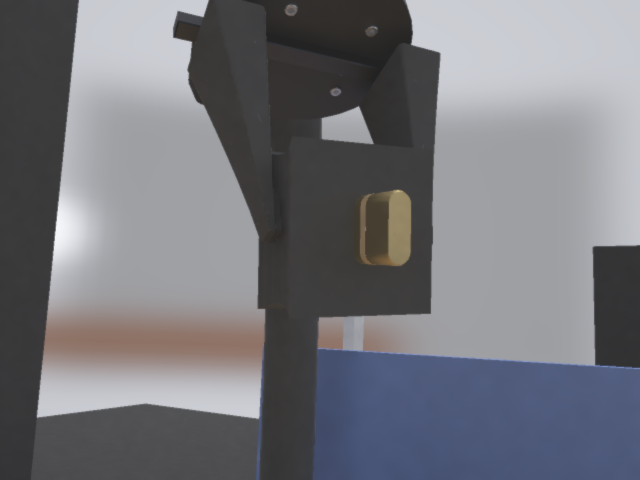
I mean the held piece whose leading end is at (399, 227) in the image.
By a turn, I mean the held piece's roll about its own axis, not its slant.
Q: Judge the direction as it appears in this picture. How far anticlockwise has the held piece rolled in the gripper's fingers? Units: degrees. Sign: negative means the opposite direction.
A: 4
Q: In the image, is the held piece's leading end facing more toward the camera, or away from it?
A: toward
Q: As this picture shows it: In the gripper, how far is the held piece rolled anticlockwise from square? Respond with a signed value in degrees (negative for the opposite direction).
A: 4
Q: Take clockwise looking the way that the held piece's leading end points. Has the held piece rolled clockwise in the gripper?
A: yes
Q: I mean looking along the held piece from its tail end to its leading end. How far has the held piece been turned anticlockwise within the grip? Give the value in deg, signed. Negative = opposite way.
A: -4
